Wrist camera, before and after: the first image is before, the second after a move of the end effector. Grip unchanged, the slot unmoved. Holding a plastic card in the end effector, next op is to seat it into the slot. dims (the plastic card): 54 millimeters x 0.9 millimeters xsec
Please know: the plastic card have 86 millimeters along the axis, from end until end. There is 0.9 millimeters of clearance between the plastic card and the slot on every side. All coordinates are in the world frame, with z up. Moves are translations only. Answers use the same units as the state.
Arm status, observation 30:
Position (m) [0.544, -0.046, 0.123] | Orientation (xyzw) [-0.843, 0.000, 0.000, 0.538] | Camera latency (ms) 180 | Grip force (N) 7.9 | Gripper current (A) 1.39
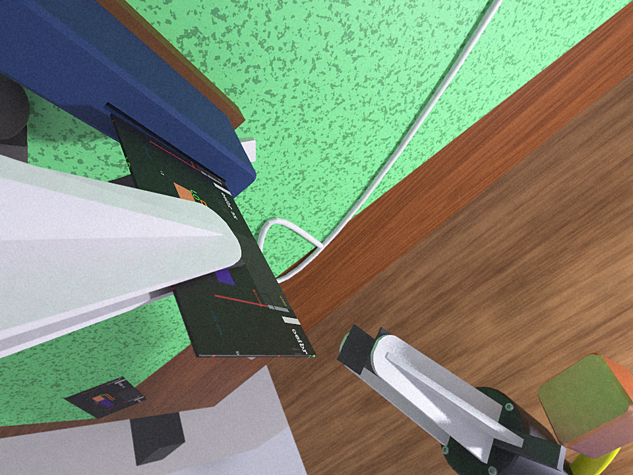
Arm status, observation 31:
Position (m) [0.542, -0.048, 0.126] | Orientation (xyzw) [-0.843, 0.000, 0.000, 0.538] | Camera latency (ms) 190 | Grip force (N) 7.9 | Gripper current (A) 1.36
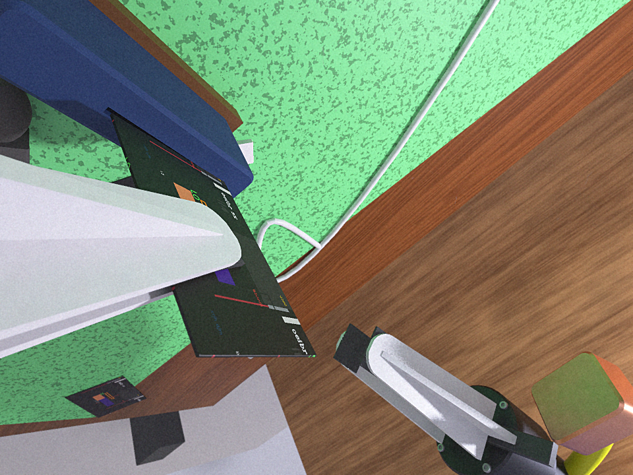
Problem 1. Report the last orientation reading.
[-0.843, 0.000, 0.000, 0.538]

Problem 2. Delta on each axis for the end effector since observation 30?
[-0.002, -0.002, 0.003]
